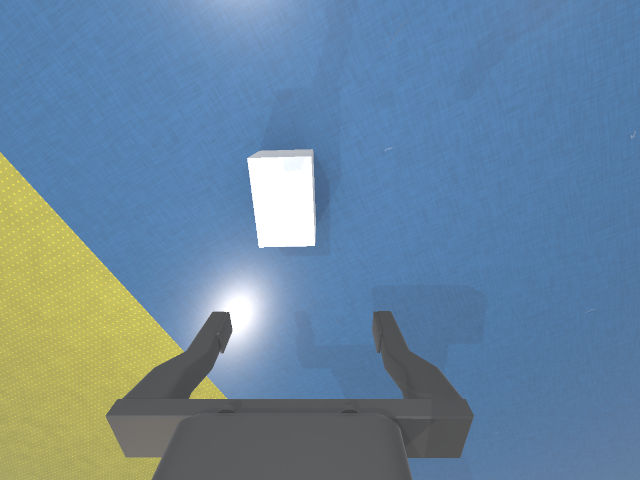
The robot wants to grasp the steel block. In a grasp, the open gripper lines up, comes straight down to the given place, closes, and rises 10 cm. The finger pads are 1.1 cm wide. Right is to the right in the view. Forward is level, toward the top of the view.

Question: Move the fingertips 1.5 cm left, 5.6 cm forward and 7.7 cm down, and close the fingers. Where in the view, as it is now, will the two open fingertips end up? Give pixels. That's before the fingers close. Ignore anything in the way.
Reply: (232, 168) and (335, 167)

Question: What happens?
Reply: It's held firmly, and lifts cleanly.
